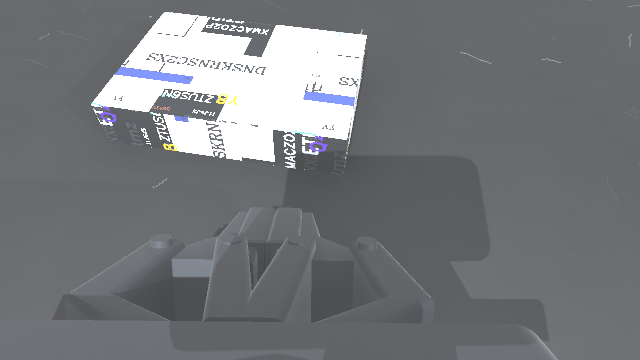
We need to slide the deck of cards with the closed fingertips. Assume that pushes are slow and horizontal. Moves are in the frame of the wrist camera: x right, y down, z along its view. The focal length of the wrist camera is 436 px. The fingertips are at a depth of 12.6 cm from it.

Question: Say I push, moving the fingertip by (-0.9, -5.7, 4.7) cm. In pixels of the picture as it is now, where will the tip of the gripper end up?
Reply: (265, 87)

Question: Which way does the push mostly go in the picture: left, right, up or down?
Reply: up

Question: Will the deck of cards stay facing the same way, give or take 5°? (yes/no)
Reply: no

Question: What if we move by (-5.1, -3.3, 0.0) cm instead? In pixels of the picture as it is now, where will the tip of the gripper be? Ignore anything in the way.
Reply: (99, 135)

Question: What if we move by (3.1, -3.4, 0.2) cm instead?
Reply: (381, 130)
